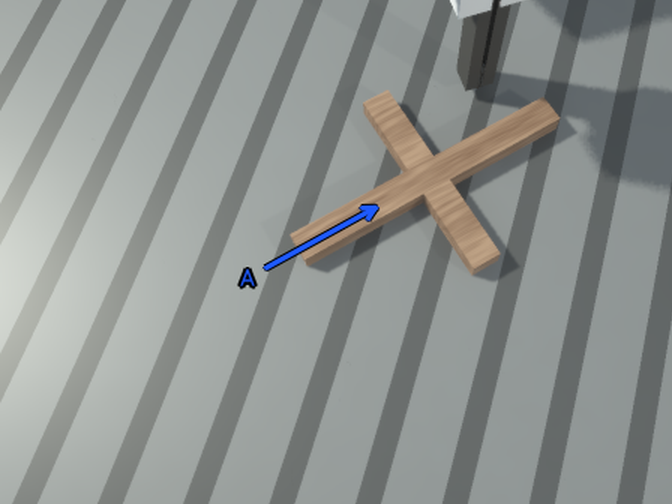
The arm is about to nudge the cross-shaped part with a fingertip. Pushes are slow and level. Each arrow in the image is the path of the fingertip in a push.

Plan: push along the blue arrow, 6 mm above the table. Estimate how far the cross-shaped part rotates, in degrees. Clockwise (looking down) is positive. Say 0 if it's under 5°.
0
